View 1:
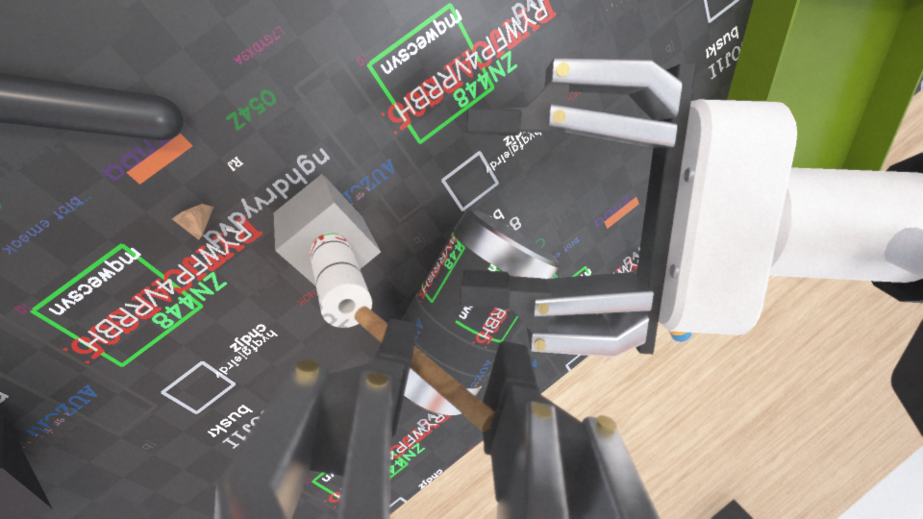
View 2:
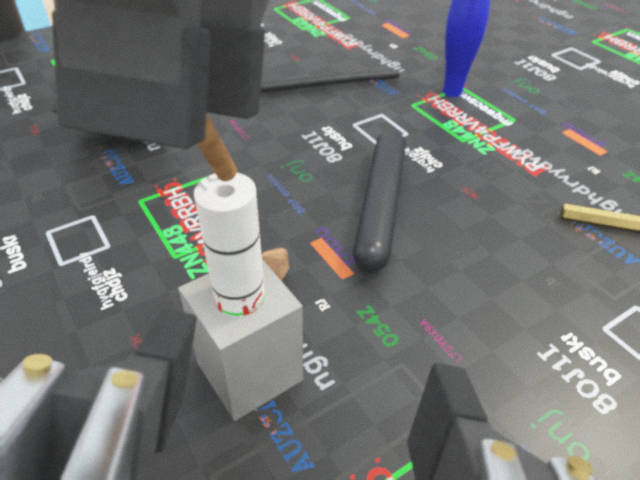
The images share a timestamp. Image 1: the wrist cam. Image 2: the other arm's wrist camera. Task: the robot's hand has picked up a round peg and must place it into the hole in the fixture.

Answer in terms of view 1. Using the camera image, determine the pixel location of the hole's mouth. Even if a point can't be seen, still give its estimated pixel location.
(346, 306)
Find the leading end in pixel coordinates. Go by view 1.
(361, 313)
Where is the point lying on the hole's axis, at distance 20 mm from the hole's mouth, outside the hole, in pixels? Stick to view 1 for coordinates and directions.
(356, 339)
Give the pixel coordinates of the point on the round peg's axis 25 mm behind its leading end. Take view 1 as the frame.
(410, 355)
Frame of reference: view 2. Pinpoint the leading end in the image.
(226, 172)
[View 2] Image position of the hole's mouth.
(224, 190)
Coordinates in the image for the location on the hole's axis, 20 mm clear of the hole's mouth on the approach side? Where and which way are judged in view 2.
(216, 130)
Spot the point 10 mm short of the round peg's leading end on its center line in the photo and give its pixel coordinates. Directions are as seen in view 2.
(215, 153)
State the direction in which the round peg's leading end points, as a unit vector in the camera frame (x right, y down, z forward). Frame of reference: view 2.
[0.11, 0.36, 0.93]
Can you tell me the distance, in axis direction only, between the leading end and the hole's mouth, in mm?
9.3
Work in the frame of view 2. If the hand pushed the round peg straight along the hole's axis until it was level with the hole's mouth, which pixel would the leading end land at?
(230, 199)
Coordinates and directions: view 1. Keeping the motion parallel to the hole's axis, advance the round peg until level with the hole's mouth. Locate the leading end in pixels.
(356, 299)
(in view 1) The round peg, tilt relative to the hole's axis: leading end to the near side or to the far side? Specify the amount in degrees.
12° to the near side
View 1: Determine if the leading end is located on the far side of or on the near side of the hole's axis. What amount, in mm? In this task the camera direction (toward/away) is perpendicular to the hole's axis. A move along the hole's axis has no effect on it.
1.2 mm to the near side
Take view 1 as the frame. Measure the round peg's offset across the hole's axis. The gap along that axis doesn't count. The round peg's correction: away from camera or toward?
Away from the camera.
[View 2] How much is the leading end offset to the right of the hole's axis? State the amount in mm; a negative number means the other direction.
1.1
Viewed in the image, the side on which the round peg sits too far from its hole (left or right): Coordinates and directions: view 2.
Right
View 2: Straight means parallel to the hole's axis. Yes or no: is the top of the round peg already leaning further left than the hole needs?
yes
